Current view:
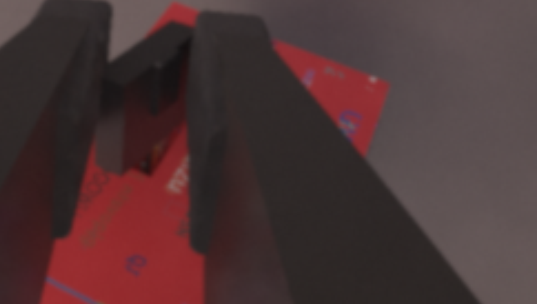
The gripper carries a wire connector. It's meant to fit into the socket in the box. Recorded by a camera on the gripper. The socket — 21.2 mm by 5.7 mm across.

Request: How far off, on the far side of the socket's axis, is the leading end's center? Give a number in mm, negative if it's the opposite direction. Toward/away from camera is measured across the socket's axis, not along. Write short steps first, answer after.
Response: Leading end at (143,141), socket at (163,130)
Gap along the axis ≈ 5.3 mm
Pushed straight in, it lands at (141,162)
Its miss has a component of 35.2 px to the near side
Scale that way ≈ 4.41 px/mm
Offset = 35.2 / 4.41 = 8.0 mm
Answer: -8.0
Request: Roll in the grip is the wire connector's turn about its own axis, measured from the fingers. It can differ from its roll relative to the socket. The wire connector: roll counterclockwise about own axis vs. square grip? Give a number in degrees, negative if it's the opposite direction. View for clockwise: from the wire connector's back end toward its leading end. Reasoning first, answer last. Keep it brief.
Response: Across its leading end, its midline runs from (131,136) to (157,147)
Square in the fingers, that would run from (128,140) to (159,142)
So it's rolled about 29° clockwise
Answer: -29
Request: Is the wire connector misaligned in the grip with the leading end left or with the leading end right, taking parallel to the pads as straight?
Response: Right
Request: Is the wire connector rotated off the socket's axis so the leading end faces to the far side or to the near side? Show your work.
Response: Leading end at (143,141)
10 mm back along its center line: (147,89)
If it were straight, that would be at (149,99)
The difference has a component of 10.5 px to the far side
At about 4.61 px/mm, that's 10.5 / 4.61 = 2.3 mm
Its back end leans asin(2.3 / 10) = 13° that way, so its leading end points to the near side
Answer: Near side
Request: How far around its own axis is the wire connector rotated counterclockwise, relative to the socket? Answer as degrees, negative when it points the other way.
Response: -6
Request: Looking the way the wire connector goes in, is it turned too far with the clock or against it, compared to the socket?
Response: With it
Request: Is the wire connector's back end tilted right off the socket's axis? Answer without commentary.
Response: No
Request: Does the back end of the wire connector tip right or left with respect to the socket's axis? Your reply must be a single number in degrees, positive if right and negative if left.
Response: -3
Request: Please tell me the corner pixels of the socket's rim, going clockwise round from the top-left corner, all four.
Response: (174,87), (202,98), (150,177), (120,163)
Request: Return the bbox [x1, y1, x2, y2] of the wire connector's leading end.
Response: [94, 109, 188, 179]
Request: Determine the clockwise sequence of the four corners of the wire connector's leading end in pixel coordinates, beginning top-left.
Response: (94,166), (163,109), (188,118), (121,179)
